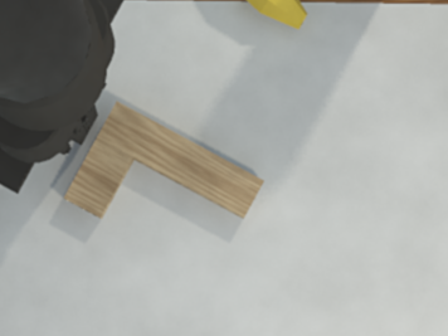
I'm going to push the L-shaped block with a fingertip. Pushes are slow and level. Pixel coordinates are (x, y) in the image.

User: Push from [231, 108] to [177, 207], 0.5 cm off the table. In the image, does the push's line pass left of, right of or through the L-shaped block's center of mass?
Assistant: Right of it

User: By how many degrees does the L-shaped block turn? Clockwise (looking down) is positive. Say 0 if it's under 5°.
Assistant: 40
